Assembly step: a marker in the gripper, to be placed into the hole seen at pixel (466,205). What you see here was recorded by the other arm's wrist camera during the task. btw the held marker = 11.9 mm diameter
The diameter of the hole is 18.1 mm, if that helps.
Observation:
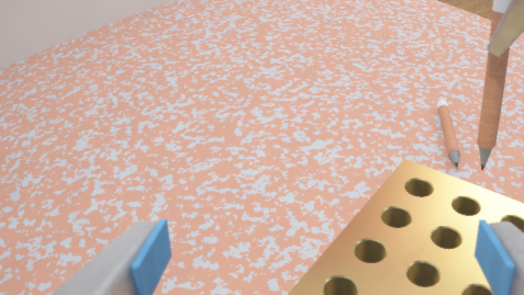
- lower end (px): [482, 169]
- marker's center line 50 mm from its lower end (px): [492, 98]
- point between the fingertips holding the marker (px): [499, 42]
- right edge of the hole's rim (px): [480, 209]
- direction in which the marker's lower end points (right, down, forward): [-0.01, 0.80, 0.60]
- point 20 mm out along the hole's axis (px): [472, 181]
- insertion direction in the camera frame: [-0.06, 0.74, 0.67]
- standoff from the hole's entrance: 18.9 mm
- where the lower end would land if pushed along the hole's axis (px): [476, 192]
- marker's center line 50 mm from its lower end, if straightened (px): [498, 102]
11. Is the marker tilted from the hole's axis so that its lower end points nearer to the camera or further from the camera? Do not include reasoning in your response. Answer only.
nearer
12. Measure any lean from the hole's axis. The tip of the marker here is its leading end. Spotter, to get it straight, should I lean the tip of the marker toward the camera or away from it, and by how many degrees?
Away from the camera, 4°
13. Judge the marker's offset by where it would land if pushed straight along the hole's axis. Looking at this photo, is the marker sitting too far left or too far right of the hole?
It's sitting too far right.
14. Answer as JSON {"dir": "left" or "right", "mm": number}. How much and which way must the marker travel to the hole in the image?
{"dir": "left", "mm": 4.6}
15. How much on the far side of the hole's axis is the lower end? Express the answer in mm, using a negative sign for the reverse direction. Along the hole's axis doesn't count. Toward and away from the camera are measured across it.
15.5
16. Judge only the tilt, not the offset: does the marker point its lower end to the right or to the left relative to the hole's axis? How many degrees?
right, 4 degrees
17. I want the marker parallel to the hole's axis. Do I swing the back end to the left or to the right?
right
